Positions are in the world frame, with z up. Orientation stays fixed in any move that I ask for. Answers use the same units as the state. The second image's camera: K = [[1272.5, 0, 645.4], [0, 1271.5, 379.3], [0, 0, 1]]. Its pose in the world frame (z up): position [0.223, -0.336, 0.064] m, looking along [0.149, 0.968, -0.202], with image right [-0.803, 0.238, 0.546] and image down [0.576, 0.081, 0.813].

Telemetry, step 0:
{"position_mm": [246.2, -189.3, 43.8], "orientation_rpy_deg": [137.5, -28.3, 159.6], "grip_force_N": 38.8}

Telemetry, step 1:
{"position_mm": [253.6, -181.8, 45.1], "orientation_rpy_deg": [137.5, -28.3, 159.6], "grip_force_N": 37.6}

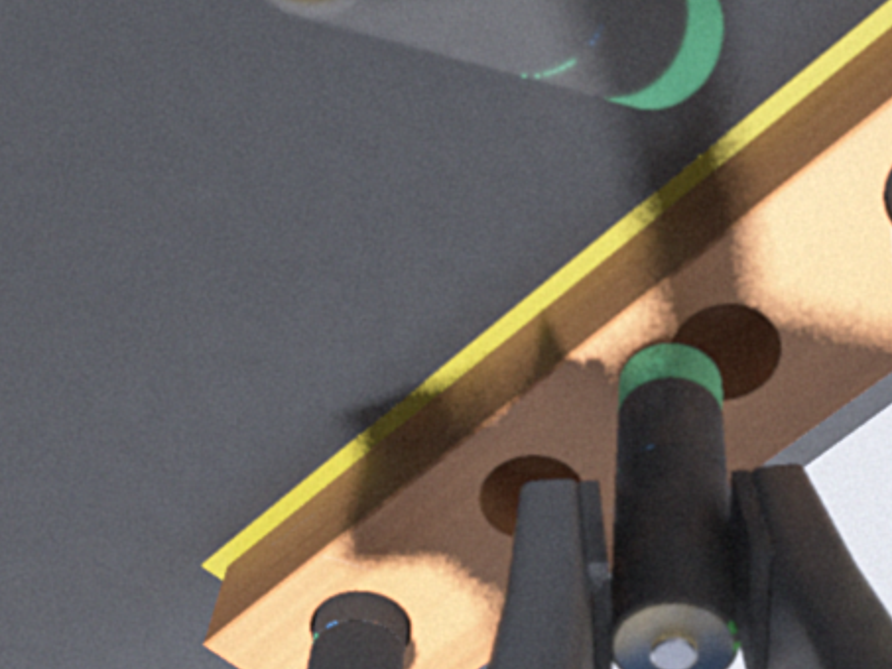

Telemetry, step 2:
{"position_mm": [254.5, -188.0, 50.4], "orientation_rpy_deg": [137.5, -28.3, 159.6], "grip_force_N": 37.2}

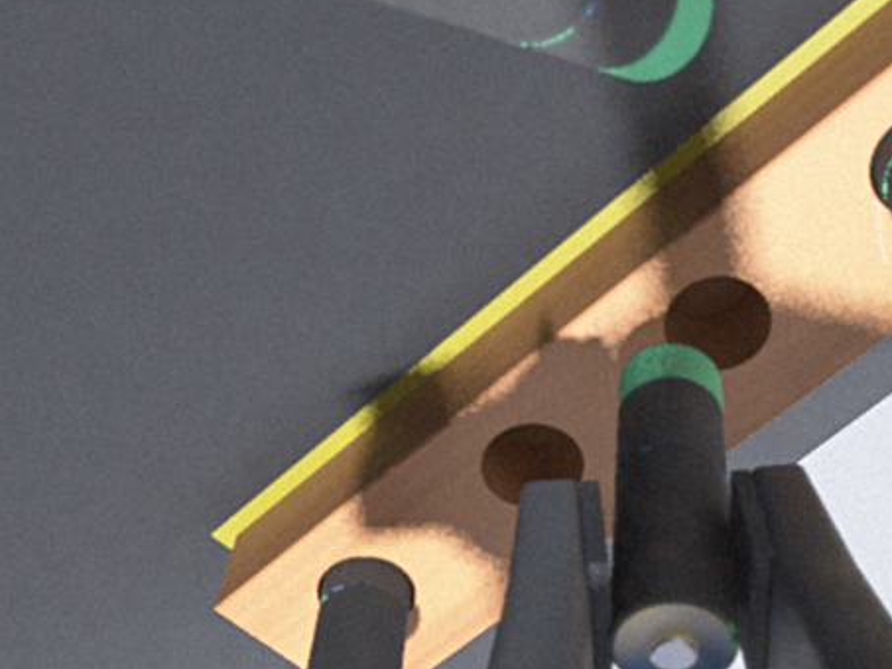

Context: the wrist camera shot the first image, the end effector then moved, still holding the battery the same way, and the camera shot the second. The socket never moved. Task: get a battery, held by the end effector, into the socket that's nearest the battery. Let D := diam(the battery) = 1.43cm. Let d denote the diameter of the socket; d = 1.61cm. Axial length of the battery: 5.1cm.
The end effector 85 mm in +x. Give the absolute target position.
[339.5, -188.0, 50.4]
